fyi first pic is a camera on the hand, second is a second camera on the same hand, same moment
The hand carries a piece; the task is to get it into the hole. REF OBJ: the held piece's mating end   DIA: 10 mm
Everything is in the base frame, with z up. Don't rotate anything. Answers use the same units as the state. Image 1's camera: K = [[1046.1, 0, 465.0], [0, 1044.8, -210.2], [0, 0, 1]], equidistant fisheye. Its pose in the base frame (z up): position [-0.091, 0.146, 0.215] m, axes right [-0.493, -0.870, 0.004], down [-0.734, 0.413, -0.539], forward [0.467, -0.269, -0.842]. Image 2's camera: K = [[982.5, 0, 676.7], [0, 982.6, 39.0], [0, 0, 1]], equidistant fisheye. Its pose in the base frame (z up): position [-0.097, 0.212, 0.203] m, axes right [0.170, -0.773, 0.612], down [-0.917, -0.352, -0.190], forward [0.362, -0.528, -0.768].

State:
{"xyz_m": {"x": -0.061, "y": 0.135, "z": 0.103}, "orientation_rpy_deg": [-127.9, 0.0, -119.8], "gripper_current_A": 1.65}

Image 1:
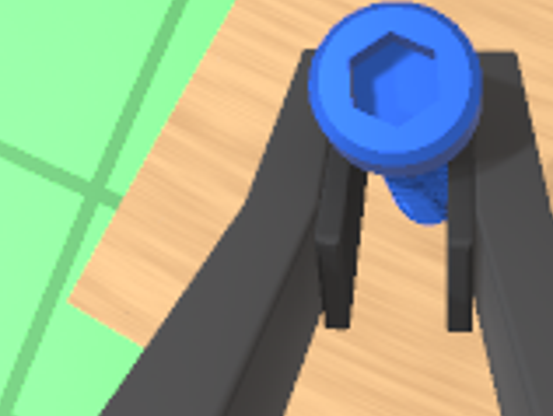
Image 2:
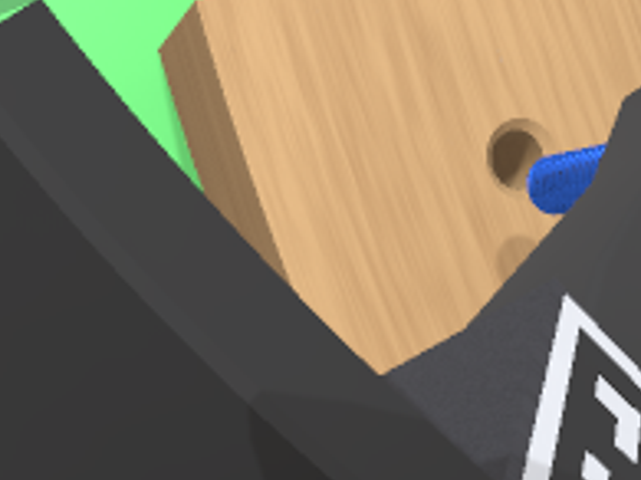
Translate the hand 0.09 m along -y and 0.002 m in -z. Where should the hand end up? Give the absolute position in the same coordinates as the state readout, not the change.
{"x": -0.061, "y": 0.045, "z": 0.101}
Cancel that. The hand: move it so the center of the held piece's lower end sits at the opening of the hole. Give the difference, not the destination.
{"x": 0.008, "y": -0.004, "z": -0.020}
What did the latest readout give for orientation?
[-127.9, 0.0, -119.8]
